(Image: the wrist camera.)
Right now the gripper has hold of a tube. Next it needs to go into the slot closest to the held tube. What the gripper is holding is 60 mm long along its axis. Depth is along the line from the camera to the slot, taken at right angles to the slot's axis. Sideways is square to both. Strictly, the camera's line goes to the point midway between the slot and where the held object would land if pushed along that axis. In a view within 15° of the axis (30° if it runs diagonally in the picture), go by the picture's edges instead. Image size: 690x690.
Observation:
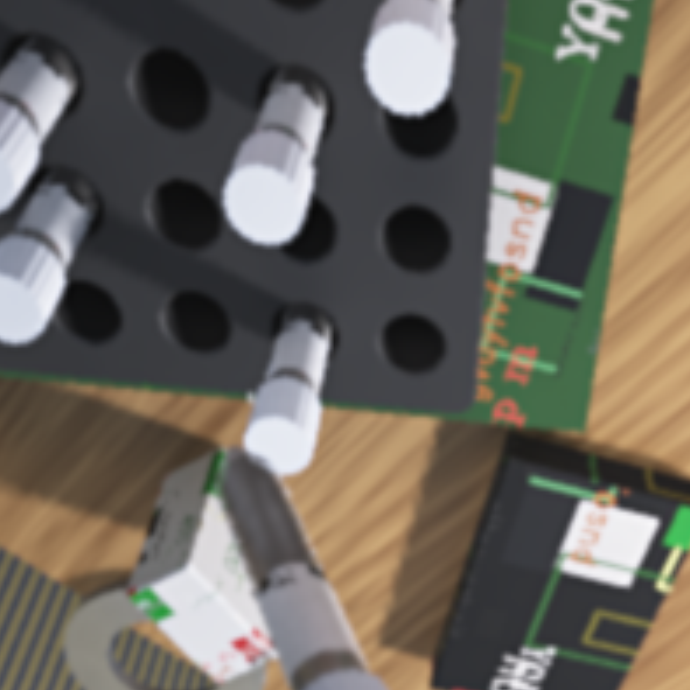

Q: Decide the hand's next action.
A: Swing the tube's tail end 20° left and 9° away from the camera, pivoting on its tip. Then slide it straight in.
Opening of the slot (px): x=300, y=228
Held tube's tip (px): x=234, y=452
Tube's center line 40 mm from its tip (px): x=319, y=656
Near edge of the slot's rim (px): x=309, y=196
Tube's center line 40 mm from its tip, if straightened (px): x=172, y=677
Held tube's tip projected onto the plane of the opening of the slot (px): x=298, y=222
